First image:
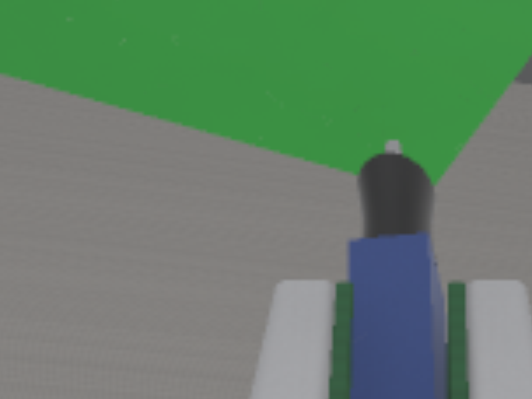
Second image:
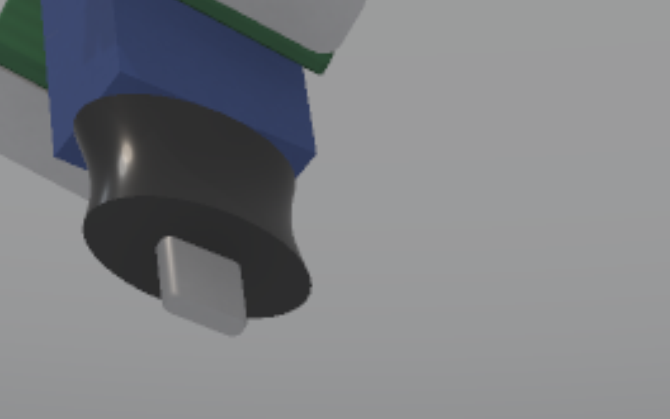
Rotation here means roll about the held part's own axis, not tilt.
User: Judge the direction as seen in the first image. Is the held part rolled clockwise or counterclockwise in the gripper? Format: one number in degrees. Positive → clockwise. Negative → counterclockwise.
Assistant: -7

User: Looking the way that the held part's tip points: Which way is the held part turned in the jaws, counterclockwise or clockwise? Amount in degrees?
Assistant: counterclockwise, 7°

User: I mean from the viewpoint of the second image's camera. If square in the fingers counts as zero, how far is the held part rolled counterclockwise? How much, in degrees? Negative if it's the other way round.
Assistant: -7

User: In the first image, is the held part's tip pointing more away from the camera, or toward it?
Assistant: away

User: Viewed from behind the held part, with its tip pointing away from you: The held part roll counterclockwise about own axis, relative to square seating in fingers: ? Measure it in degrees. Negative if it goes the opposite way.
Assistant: 7
